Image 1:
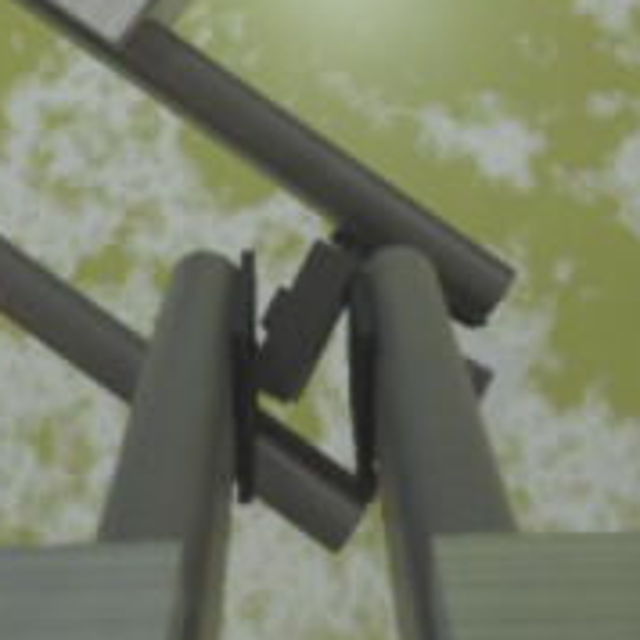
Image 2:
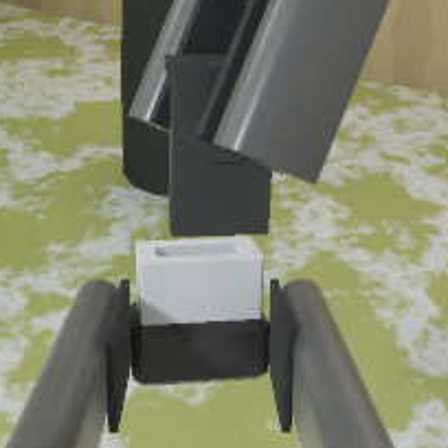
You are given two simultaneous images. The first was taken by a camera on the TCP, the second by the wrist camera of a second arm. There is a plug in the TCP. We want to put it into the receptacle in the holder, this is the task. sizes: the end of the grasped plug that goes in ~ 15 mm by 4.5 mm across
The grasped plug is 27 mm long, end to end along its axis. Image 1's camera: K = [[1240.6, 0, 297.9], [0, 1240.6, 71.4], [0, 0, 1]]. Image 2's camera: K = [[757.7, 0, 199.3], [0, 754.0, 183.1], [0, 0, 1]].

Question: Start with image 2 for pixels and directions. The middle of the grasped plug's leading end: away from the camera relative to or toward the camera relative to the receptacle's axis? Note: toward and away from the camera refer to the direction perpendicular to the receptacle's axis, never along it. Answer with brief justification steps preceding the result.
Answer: Leading end at [218, 230], receptacle at [198, 250]
Gap along the axis ≈ 11.0 mm
Pushed straight in, it lands at [217, 296]
Its miss has a component of 46.3 px toward the camera
Scale that way ≈ 2.22 px/mm
Offset = 46.3 / 2.22 = 20.9 mm
Answer: Toward
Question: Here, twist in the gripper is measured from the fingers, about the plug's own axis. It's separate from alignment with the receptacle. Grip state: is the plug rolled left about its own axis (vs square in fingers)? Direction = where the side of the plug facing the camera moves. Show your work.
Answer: Across its leading end, its midline runs from [169, 232] to [266, 229]
Square in the fingers, that would run from [177, 241] to [255, 221]
So it's rolled about 29° left
Answer: Yes
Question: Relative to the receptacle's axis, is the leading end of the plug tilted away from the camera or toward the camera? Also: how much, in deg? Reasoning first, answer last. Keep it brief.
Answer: Leading end at [218, 230]
20 mm back along its center line: [222, 104]
If it were straight, that would be at [220, 102]
The difference has a component of 1.4 px toward the camera
At about 1.13 px/mm, that's 1.4 / 1.13 = 1.2 mm
Its rear end leans asin(1.2 / 20) = 3° that way, so its leading end points away from the camera
Answer: Away, 3°
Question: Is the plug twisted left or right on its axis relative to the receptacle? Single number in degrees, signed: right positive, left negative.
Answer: -1
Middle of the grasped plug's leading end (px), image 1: [309, 339]
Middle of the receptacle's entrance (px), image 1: [453, 417]
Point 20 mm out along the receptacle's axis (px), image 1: [477, 420]
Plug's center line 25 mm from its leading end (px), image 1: [301, 321]
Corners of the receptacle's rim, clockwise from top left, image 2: [154, 246], [237, 243], [242, 253], [157, 256]
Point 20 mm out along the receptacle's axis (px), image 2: [199, 144]
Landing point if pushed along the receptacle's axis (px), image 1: [307, 343]
